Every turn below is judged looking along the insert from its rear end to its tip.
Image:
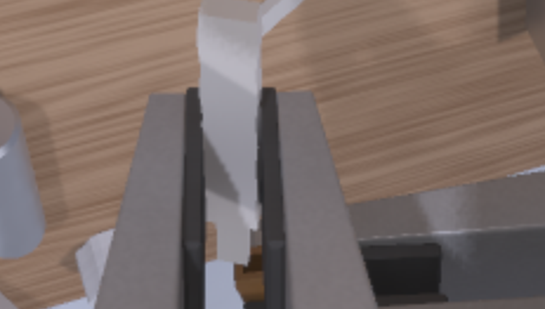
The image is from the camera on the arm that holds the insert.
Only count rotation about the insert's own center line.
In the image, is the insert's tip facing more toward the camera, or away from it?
Away
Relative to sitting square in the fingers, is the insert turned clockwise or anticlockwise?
Clockwise
